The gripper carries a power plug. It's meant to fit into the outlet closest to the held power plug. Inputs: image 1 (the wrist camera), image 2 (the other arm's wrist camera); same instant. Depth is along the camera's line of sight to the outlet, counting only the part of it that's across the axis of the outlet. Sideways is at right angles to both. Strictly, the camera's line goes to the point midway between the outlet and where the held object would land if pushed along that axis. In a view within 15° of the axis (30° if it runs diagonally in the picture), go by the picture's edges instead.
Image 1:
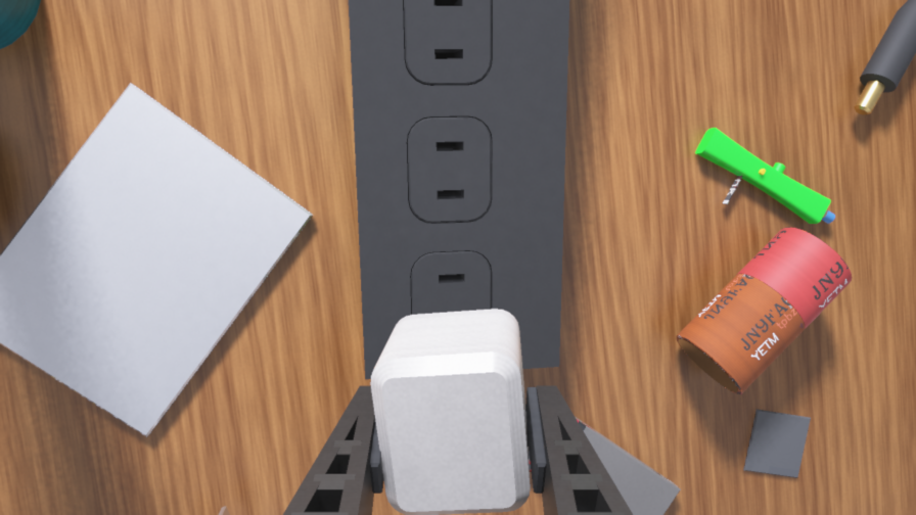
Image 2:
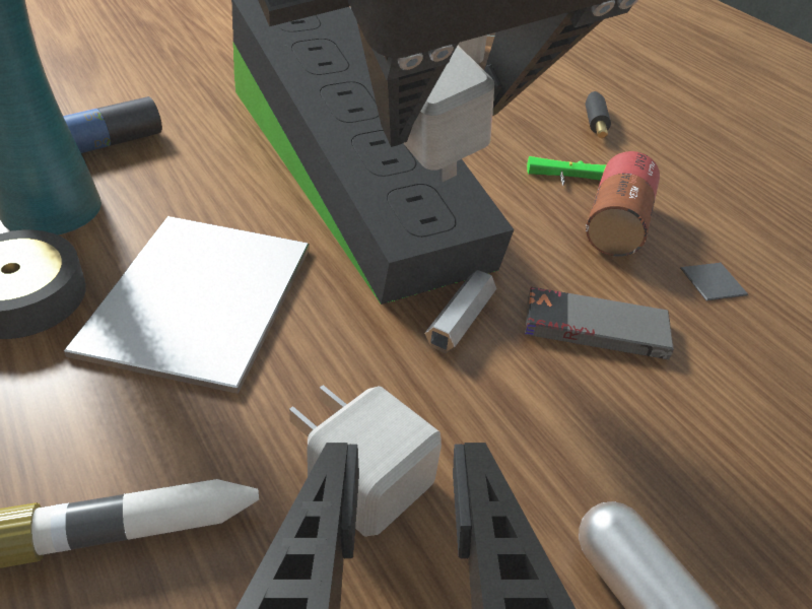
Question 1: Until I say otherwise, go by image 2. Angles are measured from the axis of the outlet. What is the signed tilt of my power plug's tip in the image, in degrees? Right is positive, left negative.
10.0°

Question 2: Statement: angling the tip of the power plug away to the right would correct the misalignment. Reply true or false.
false

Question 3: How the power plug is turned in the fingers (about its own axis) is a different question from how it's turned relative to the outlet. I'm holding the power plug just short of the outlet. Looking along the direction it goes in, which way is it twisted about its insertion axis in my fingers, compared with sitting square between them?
Counterclockwise

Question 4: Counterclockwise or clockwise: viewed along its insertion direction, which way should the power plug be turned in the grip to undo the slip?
It should be turned clockwise in the grip.

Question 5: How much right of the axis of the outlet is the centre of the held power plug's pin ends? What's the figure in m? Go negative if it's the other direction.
+0.0027

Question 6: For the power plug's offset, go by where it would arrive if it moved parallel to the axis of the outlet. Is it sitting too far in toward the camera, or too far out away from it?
Too far in toward the camera

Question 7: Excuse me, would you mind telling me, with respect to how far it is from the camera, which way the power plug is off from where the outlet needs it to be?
Too near the camera

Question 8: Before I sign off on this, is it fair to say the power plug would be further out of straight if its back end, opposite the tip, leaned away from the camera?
No

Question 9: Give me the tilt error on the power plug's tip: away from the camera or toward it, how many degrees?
Away from the camera, 7.7°

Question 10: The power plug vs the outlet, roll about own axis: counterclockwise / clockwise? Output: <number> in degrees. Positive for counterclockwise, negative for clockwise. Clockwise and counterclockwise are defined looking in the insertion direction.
+5.1
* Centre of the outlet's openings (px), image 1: (451, 300)
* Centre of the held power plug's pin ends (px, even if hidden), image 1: (466, 349)
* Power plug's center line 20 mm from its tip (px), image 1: (460, 384)
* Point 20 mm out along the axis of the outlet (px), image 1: (462, 324)
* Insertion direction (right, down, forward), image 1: [-0.14, -0.23, 0.96]
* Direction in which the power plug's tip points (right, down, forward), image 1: [0.08, -0.24, 0.97]
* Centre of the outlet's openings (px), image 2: (421, 209)
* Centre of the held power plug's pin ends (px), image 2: (438, 167)
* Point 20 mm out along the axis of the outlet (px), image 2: (430, 171)
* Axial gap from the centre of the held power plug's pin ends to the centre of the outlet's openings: 0.0258 m
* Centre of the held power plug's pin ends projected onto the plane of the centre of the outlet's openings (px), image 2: (426, 217)
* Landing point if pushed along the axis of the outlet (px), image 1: (452, 316)
